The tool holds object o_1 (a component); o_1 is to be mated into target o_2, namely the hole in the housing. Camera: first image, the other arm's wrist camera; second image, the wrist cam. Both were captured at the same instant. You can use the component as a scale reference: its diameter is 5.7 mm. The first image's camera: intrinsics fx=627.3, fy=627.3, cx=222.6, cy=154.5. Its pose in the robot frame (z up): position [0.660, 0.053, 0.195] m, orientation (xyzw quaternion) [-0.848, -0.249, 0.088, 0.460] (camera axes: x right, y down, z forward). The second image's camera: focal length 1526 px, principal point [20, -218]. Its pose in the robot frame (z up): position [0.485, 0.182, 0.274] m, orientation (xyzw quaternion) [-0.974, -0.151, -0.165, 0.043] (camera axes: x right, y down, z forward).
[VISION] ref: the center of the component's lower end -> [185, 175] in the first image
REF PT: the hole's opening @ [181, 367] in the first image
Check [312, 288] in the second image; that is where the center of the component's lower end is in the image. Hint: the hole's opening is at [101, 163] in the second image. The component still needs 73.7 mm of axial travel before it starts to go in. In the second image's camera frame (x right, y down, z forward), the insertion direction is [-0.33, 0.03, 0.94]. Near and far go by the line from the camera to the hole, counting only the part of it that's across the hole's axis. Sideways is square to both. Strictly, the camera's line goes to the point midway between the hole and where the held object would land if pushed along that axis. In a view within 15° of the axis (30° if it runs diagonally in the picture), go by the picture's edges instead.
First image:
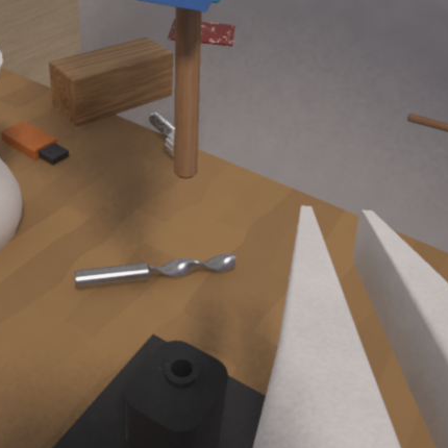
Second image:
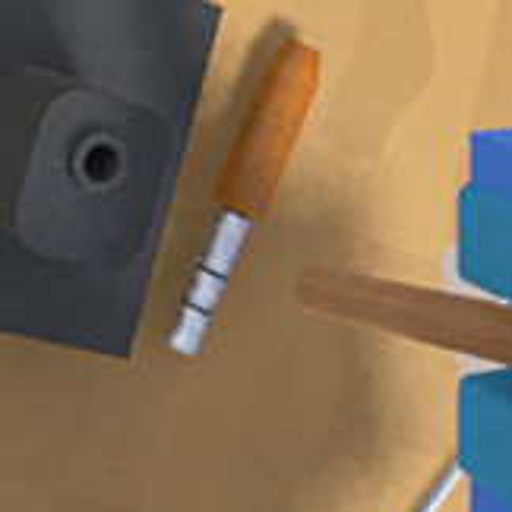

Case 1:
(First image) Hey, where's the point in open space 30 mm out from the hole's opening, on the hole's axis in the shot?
[186, 300]
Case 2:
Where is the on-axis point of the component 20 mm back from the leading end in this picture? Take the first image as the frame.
[187, 96]
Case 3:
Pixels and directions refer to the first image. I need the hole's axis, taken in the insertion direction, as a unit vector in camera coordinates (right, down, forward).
[-0.08, 0.82, 0.56]
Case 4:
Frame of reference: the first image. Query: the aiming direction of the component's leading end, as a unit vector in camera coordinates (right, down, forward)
[-0.04, 0.92, 0.40]
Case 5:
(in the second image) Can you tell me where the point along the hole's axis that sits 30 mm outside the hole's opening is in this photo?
[177, 202]
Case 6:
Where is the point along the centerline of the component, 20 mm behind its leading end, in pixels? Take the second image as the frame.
[390, 306]
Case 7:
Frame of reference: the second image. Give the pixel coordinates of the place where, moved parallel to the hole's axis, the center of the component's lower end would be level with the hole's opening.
[89, 168]
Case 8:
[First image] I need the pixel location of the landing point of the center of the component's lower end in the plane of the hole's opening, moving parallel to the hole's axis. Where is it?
[174, 368]
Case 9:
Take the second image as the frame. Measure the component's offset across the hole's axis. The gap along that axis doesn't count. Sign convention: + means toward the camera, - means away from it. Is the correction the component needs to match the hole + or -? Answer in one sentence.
The correction is -.
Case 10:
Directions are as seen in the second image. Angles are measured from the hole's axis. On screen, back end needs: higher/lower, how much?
Lower, 7°
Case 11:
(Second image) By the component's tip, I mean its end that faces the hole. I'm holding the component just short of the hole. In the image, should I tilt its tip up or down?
Up
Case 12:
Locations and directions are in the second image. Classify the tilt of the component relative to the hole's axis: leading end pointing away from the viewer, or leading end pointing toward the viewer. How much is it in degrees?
away, 9°
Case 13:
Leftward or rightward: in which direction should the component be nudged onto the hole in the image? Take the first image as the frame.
Rightward
